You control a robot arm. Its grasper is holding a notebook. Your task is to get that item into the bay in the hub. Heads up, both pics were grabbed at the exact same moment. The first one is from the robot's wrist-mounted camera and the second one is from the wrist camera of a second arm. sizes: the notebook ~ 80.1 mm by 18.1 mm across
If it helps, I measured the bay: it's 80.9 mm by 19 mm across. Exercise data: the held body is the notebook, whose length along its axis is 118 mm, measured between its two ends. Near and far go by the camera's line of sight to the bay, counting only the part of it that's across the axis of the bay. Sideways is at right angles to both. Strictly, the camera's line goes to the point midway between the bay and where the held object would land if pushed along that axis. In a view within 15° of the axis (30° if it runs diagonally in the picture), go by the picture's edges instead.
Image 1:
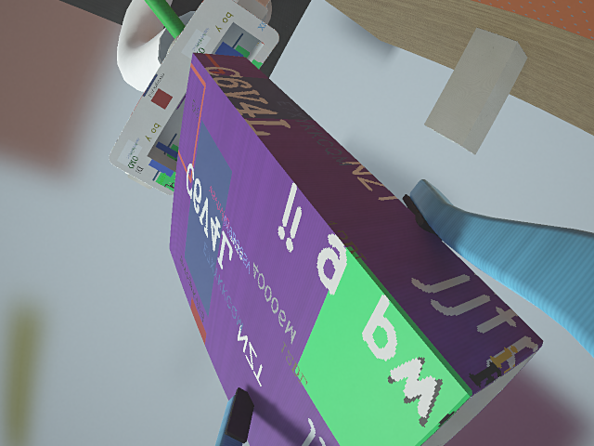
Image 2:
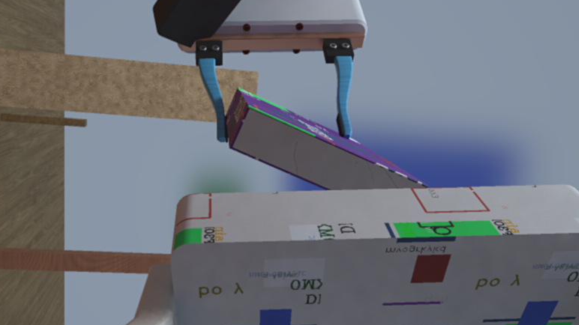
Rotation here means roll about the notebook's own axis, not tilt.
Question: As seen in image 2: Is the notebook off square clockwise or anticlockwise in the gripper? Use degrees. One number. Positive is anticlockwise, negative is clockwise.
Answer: -25
